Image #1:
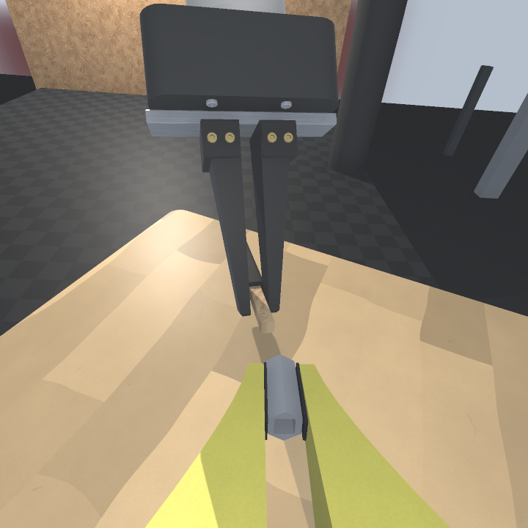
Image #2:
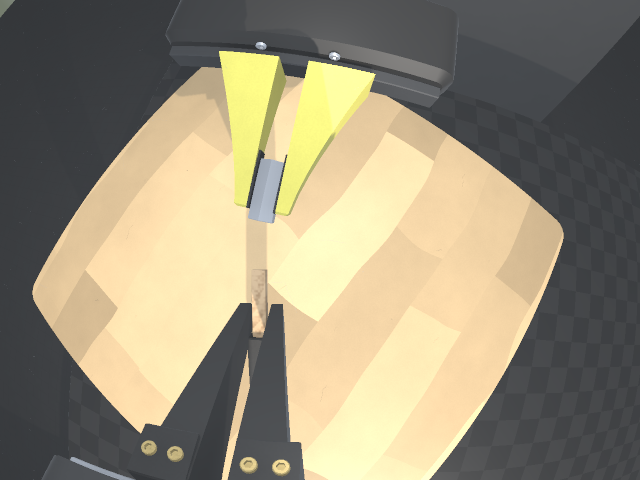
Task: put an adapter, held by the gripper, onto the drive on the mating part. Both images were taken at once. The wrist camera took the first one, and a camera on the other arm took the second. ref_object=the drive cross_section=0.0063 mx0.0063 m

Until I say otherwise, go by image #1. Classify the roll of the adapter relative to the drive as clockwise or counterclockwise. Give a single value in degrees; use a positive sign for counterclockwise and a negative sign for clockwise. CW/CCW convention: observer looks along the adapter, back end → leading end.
-0.6

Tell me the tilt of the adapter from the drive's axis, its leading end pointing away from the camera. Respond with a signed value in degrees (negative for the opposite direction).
9.2

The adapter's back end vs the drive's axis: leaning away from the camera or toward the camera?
toward

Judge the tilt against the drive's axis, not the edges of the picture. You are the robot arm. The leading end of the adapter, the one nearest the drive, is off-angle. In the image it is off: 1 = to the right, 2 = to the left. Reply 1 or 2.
1

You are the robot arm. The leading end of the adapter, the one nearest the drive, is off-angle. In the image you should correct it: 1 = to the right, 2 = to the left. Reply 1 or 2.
2
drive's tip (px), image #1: [267, 327]
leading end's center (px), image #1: [279, 366]
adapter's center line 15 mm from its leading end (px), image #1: [282, 395]
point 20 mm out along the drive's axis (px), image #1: [279, 359]
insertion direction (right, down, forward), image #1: [-0.22, -0.48, 0.85]
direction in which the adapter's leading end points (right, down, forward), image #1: [-0.01, -0.39, 0.92]
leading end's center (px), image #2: [260, 220]
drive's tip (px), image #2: [259, 269]
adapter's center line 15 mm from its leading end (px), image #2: [268, 188]
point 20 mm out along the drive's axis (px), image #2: [259, 225]
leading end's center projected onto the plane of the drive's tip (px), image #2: [260, 269]
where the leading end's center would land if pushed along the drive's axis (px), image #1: [267, 330]

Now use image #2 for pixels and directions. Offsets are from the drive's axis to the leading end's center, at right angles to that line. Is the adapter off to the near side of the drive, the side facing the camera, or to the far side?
far

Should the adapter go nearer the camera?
Yes
